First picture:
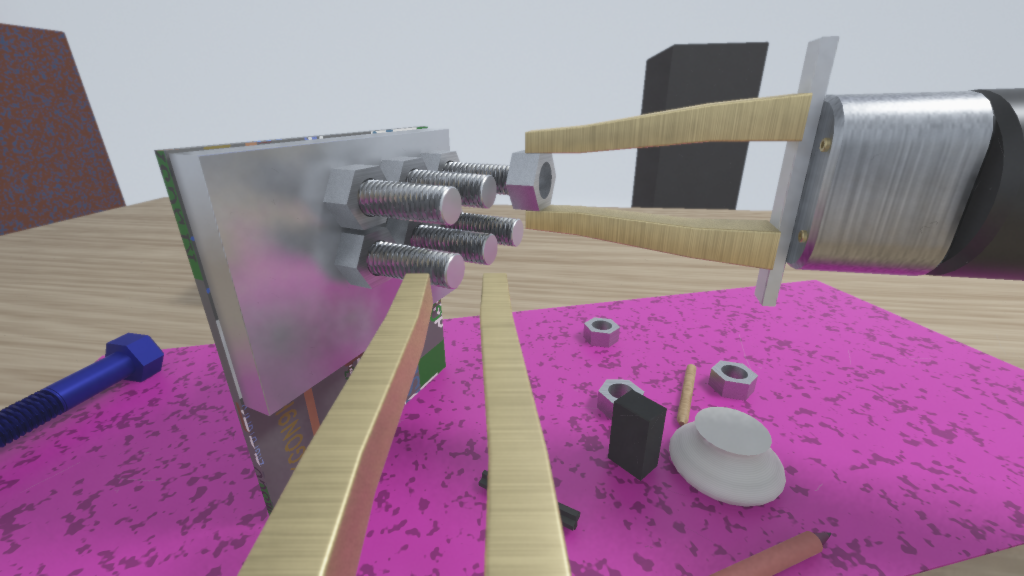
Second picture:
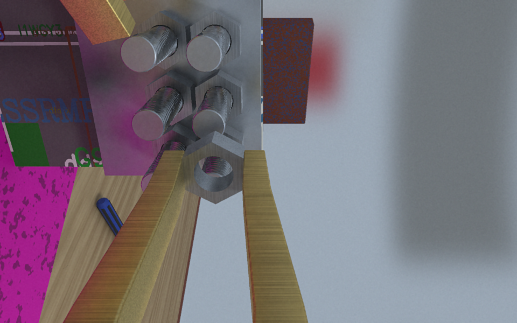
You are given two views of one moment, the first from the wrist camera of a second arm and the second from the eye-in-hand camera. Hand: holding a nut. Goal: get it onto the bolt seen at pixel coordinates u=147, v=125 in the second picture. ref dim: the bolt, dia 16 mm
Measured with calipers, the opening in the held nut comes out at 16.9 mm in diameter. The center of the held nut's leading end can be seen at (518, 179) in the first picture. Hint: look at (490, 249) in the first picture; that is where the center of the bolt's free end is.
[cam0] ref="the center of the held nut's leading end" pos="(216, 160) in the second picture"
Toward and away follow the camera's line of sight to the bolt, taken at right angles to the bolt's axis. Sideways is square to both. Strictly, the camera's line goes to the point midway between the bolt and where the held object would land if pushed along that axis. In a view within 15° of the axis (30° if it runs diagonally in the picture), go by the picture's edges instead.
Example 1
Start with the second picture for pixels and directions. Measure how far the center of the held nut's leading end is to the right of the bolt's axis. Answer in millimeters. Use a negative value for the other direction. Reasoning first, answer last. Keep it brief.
Leading end at (216, 160), bolt at (147, 125)
Gap along the axis ≈ 8.6 mm
Pushed straight on, it lands at (219, 153)
Its miss has a component of 75.9 px to the right
Scale that way ≈ 2.17 px/mm
Offset = 75.9 / 2.17 = 35.0 mm
So: 35.0
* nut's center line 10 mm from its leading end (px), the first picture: (538, 180)
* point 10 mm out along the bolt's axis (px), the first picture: (509, 252)
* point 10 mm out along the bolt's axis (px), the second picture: (141, 133)
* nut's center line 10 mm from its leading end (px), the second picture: (214, 170)
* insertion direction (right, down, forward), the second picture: [0.02, -0.42, 0.91]
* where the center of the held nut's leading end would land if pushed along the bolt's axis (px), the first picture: (502, 178)
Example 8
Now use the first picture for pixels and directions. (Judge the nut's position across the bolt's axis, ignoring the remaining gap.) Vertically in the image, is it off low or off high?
High
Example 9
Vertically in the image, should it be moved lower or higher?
Lower
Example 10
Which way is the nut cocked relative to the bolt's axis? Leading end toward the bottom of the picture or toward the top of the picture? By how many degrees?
1 degree down
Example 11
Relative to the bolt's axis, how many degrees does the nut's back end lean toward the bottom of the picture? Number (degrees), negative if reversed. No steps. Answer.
-1
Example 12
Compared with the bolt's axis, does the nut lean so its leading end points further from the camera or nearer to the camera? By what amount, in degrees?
0 degrees
